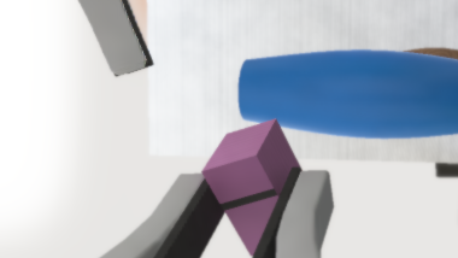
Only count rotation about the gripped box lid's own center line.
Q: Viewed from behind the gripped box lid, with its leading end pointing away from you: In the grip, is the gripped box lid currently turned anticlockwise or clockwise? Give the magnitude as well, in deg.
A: 17 degrees anticlockwise

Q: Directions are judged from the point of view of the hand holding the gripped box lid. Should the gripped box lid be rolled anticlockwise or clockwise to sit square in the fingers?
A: clockwise

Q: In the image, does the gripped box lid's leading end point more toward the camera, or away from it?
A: away

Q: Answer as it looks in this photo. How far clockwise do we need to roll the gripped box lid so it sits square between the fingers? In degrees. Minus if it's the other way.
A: 17
